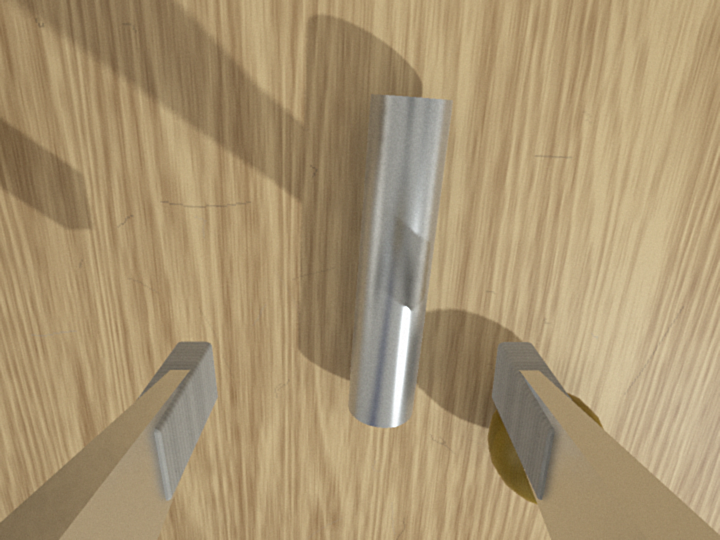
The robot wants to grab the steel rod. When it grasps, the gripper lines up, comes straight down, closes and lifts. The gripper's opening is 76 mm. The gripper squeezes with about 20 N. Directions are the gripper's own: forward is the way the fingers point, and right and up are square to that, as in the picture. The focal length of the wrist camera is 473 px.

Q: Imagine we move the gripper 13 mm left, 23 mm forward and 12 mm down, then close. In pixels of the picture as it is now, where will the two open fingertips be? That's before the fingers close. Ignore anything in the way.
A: (199, 363) and (432, 363)

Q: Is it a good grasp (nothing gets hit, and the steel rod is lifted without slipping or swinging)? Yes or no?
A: No
